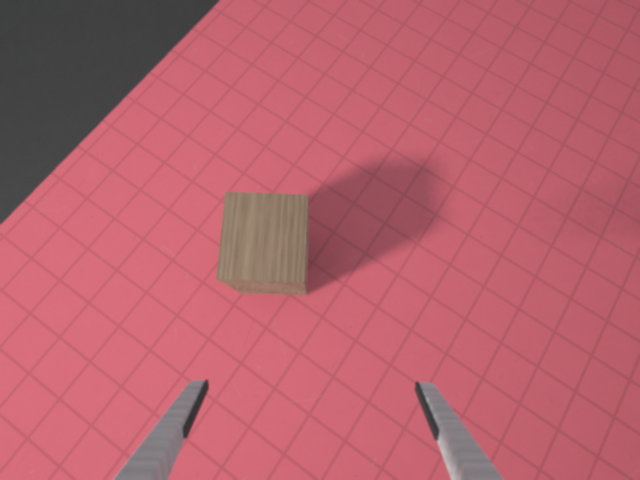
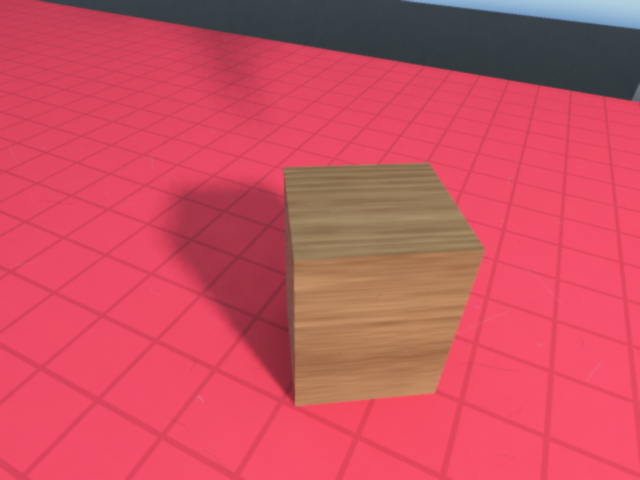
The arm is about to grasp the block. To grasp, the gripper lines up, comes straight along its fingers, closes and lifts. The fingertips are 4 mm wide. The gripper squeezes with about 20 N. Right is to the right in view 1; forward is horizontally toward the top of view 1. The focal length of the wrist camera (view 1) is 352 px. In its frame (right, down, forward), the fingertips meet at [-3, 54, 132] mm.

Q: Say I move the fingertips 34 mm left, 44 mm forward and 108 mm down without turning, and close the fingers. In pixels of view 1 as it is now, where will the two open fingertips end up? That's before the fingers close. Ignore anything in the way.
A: [209, 295] and [319, 297]

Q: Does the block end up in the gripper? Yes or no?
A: No

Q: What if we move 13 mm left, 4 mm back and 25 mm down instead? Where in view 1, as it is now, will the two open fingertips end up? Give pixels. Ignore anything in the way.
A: [194, 386] and [370, 387]

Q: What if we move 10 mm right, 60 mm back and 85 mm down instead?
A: [261, 478] and [398, 479]

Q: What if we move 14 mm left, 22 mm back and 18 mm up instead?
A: [140, 467] and [390, 469]
